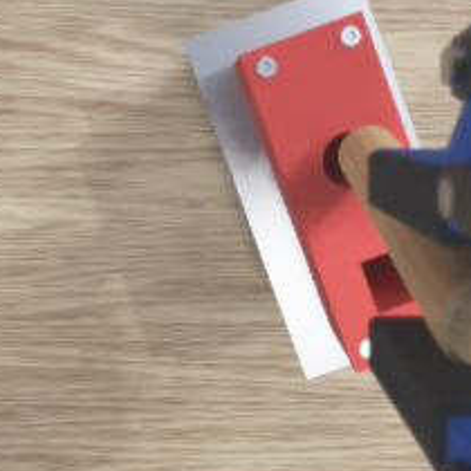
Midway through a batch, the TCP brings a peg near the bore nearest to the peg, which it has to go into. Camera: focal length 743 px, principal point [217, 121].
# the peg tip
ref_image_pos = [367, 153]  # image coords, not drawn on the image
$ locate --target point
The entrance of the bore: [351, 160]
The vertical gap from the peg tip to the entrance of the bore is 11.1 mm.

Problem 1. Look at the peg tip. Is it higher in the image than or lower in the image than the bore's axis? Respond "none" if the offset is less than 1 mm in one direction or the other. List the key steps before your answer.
Tip at [367, 153], bore at [351, 160]
Gap along the axis ≈ 11.1 mm
Pushed straight in, it lands at [358, 150]
Its miss has a component of 9.8 px up in the image
Scale that way ≈ 3.78 px/mm
Offset = 9.8 / 3.78 = 2.6 mm
So: higher
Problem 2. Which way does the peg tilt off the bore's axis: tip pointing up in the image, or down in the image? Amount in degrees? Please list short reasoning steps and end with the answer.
Tip at [367, 153]
50 mm back along its center line: [425, 234]
If it were straight, that would be at [429, 168]
The difference has a component of 66.9 px down in the image
At about 5.45 px/mm, that's 66.9 / 5.45 = 12.3 mm
Its back end leans asin(12.3 / 50) = 14° that way, so its tip points up in the image
So: up, 14 degrees
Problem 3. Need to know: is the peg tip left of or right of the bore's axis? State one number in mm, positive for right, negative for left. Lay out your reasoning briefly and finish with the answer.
Tip at [367, 153], bore at [351, 160]
Gap along the axis ≈ 11.1 mm
Pushed straight in, it lands at [358, 150]
Its miss has a component of 6.8 px right
Scale that way ≈ 3.77 px/mm
Offset = 6.8 / 3.77 = 1.8 mm
So: 1.8
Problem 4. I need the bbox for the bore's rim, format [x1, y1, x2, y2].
[322, 131, 381, 189]
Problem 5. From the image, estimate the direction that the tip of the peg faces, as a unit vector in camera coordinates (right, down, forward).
[-0.02, -0.26, 0.97]
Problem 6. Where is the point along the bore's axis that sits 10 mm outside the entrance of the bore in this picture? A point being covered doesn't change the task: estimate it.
[359, 163]
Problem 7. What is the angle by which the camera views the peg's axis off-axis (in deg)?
21 degrees
